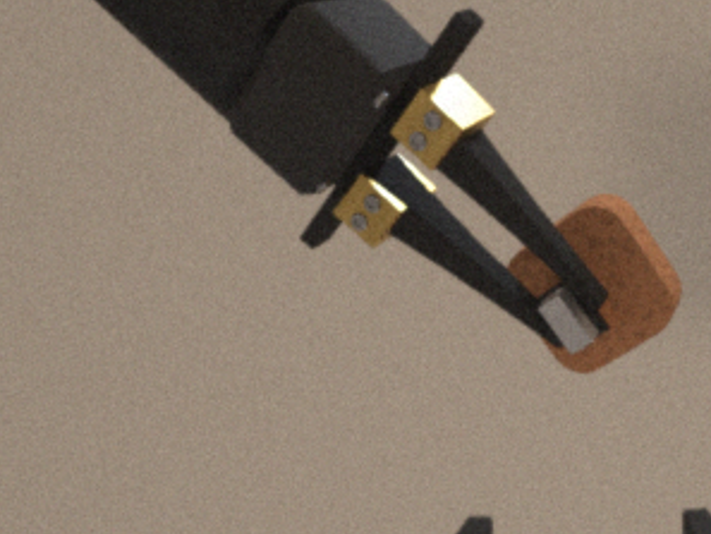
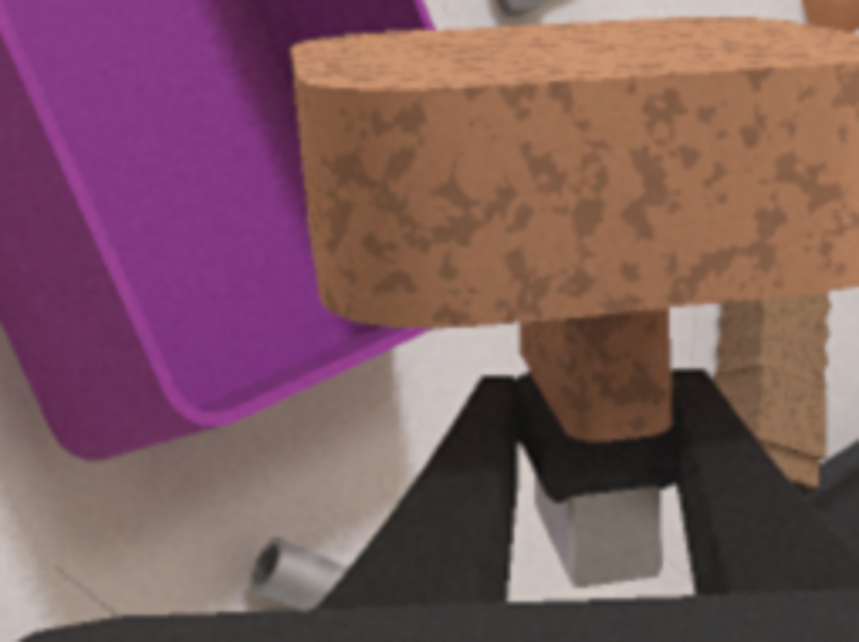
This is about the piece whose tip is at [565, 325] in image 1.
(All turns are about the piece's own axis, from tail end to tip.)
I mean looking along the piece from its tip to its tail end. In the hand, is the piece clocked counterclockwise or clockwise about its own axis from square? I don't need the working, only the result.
clockwise
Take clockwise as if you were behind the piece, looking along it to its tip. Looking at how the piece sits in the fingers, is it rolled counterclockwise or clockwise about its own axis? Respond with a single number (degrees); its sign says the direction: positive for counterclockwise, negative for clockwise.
12
